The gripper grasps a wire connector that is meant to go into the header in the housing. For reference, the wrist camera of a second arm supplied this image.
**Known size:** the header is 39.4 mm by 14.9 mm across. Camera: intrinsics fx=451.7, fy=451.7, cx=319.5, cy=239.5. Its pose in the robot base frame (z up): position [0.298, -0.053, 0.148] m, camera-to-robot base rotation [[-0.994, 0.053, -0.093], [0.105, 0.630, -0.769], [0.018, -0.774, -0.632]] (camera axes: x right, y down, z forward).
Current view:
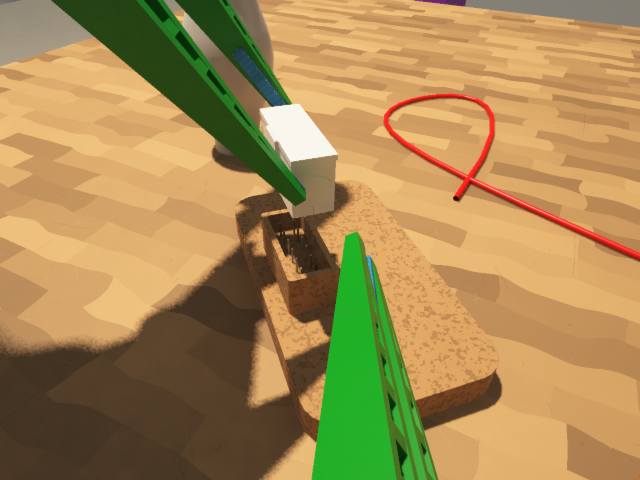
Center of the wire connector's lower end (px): [296, 185]
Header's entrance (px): [297, 239]
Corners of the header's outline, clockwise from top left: [267, 215], [300, 209], [331, 267], [293, 275]
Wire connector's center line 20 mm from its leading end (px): [295, 134]
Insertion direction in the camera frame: [-0.02, 0.77, 0.63]
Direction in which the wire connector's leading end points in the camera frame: [-0.02, 0.78, 0.63]
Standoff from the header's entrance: 26.9 mm
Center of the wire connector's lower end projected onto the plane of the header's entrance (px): [297, 242]
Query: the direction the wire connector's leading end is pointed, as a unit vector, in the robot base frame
[0.00, 0.00, -1.00]
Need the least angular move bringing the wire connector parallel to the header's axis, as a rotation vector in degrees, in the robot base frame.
[0, 0, 0]
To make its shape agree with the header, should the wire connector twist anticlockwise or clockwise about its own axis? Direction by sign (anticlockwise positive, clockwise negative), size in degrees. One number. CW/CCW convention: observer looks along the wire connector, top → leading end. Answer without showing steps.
0
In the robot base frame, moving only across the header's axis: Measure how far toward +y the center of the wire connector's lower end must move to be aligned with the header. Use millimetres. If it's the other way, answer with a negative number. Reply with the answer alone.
-1.6
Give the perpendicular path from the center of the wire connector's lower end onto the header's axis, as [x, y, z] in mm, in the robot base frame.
[0.0, -1.6, 0.0]
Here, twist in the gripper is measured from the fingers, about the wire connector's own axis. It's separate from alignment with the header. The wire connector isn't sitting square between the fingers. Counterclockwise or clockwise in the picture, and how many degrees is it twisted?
Counterclockwise, 17°
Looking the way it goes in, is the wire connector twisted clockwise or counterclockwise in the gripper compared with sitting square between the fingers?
It's twisted counterclockwise in the gripper.
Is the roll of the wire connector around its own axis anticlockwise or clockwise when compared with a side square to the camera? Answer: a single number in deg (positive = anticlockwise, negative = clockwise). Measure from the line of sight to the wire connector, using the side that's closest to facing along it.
16
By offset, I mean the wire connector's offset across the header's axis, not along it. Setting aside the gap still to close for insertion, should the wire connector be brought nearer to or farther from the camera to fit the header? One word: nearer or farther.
farther
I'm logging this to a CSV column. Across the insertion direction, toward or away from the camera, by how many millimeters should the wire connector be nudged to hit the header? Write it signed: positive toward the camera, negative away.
-1.6
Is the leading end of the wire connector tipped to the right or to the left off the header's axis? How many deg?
0 deg
